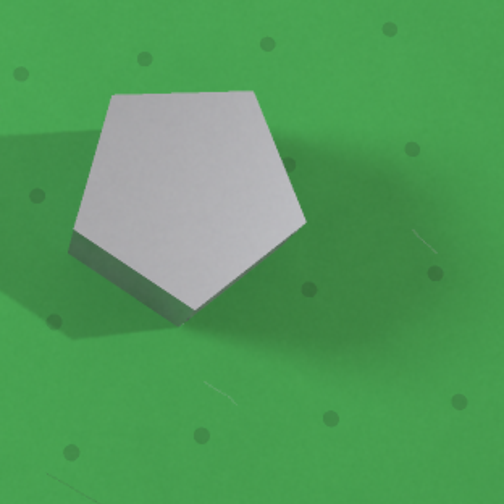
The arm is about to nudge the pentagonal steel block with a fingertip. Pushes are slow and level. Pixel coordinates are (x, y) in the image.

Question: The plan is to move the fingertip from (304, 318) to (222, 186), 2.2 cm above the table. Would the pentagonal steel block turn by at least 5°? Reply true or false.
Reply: true
